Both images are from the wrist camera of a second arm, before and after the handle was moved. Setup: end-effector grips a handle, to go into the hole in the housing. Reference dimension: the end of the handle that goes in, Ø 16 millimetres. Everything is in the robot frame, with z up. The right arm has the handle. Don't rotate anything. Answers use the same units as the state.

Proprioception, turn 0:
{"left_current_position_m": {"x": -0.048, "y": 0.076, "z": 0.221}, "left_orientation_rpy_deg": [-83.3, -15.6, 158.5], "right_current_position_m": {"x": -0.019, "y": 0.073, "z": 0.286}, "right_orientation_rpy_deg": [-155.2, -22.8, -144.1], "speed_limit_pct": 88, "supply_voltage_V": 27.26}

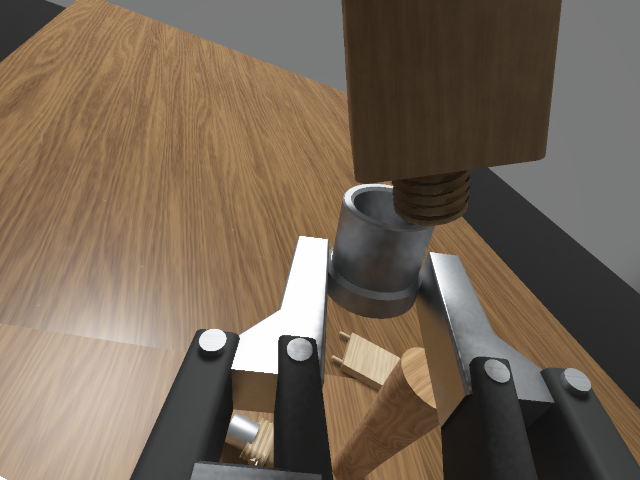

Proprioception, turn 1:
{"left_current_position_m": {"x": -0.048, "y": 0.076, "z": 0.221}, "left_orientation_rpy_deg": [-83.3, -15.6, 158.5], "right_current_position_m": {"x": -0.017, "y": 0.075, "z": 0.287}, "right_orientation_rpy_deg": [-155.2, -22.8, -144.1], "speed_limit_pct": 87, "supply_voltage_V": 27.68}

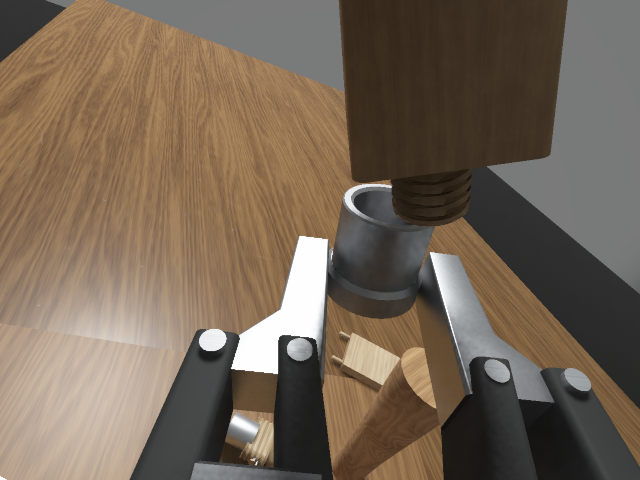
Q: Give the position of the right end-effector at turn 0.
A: {"x": -0.019, "y": 0.073, "z": 0.286}
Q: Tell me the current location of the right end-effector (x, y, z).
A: {"x": -0.017, "y": 0.075, "z": 0.287}
